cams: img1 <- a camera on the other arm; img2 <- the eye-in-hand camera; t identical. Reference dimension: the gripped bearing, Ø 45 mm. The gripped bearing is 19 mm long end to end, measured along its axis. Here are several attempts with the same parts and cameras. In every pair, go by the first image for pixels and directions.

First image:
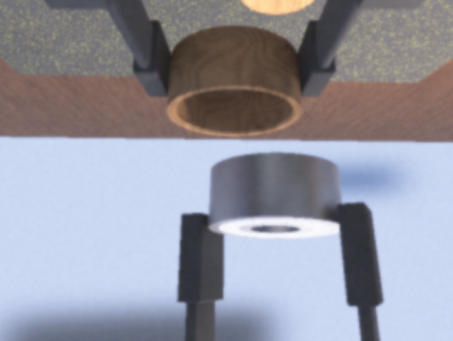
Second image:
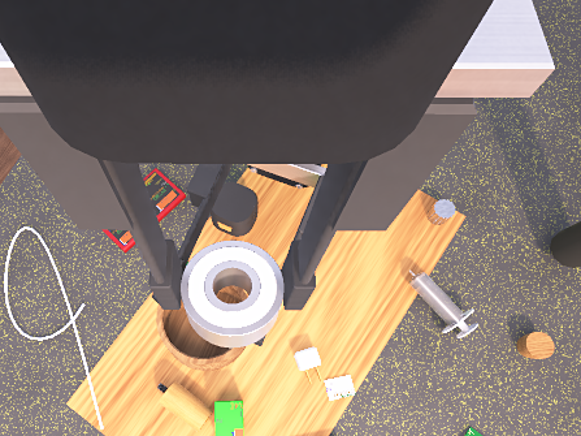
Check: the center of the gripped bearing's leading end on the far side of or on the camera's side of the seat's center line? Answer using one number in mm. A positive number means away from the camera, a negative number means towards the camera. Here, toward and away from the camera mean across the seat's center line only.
-4.8
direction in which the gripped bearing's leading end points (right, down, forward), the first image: [0.02, -0.90, 0.44]

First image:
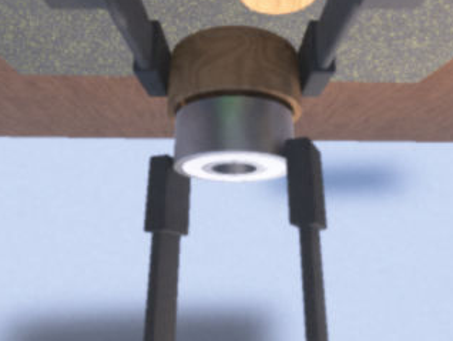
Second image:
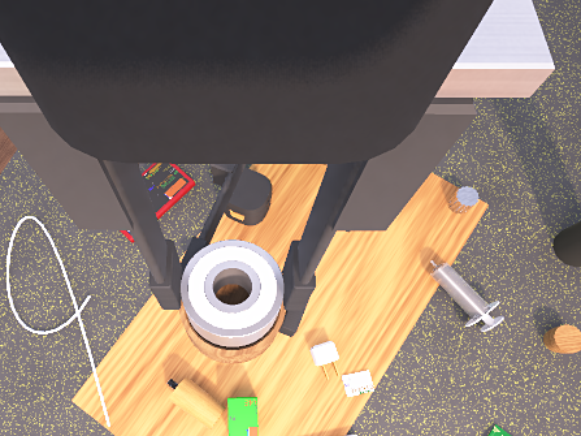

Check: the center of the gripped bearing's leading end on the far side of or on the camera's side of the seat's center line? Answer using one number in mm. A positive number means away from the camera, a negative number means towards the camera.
0.0
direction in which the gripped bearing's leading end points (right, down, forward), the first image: [0.00, -0.91, 0.41]

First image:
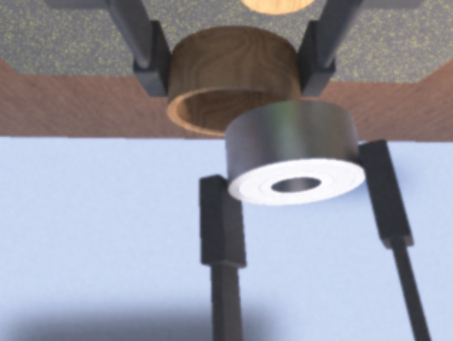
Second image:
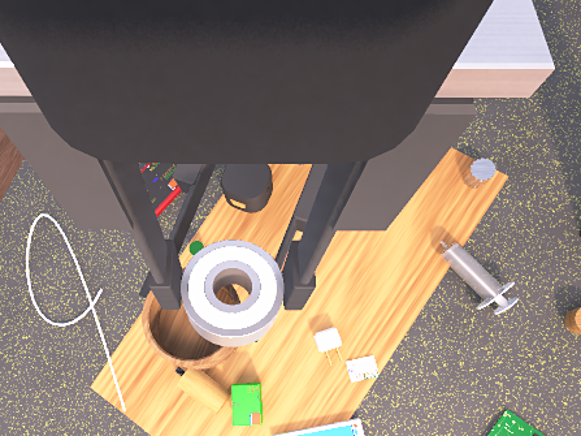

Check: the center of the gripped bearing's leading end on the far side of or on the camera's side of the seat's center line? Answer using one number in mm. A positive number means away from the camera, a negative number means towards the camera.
-10.9
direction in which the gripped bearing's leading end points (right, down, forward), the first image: [-0.07, -0.86, 0.50]

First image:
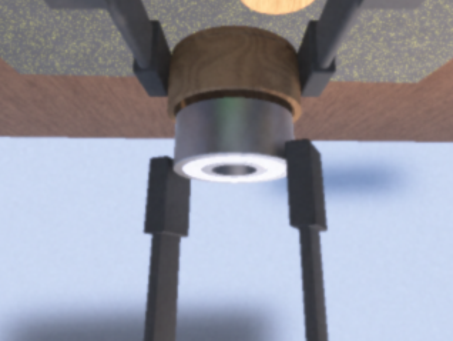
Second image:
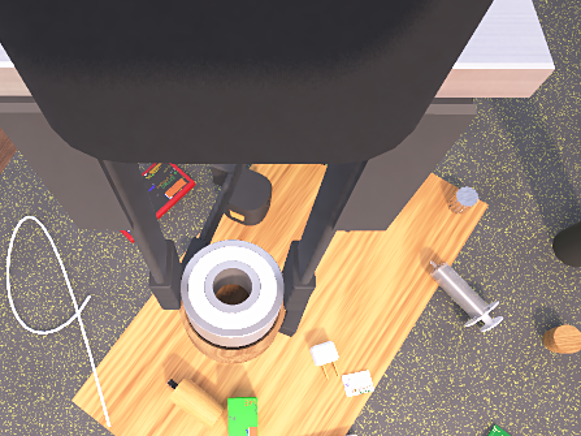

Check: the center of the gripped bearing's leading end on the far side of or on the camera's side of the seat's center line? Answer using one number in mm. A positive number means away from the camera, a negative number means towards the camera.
0.1
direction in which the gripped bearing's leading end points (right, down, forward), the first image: [0.00, -0.91, 0.40]

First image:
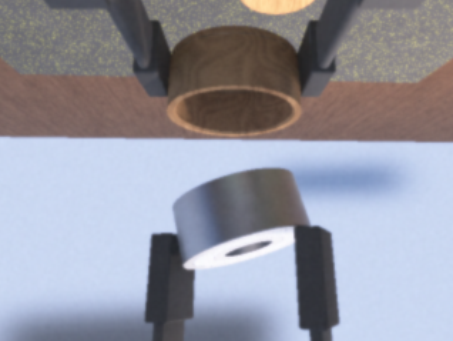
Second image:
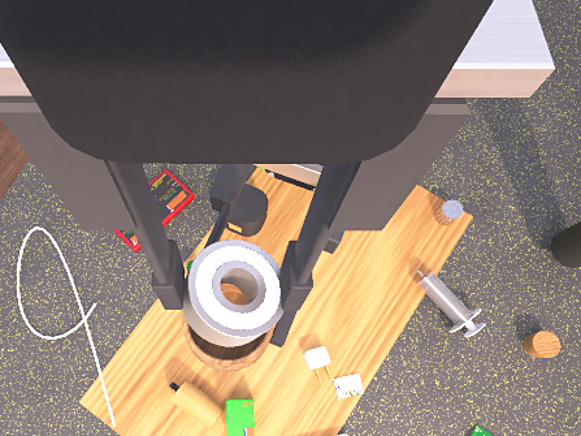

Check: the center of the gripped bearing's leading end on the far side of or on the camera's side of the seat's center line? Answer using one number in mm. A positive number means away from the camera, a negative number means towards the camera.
-0.1
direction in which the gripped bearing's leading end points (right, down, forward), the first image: [-0.26, -0.84, 0.48]
